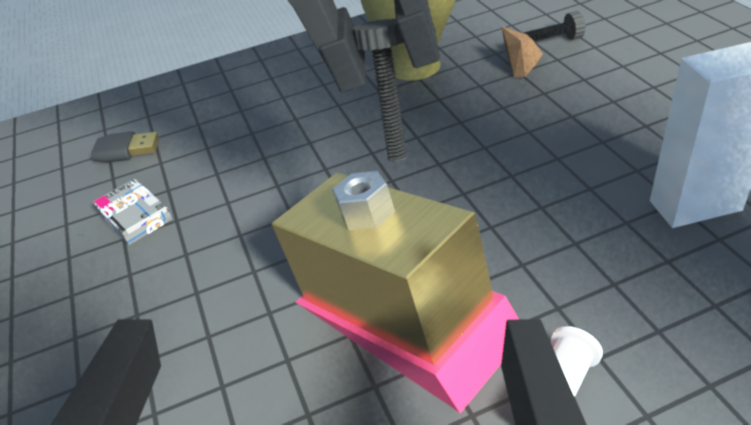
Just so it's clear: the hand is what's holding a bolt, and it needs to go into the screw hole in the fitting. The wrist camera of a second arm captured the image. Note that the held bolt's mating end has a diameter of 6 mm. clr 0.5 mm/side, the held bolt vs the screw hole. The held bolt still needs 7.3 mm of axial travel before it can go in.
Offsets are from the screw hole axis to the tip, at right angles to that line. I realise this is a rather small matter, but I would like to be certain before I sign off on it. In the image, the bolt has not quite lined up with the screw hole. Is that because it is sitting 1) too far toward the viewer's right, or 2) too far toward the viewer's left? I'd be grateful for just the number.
1
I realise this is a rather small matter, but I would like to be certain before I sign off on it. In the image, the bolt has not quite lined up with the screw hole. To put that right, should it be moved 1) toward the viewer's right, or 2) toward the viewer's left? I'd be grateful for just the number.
2
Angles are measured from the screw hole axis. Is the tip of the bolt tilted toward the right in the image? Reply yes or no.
no
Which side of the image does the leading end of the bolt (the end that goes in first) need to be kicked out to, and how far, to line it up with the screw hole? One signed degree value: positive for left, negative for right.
-8°
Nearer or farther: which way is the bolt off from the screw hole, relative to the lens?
Nearer
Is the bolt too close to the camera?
Yes.
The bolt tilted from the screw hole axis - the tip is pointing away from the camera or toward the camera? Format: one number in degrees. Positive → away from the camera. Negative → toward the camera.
-9
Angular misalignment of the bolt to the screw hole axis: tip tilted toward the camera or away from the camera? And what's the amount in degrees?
toward, 9°
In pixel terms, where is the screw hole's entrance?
(358, 185)
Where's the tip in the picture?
(397, 158)
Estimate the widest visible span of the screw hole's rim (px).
23 px
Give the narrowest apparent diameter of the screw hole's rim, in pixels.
12 px
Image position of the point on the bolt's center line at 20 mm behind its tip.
(388, 93)
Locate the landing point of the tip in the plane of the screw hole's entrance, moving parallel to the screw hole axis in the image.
(403, 178)
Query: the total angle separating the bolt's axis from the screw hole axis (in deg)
12°
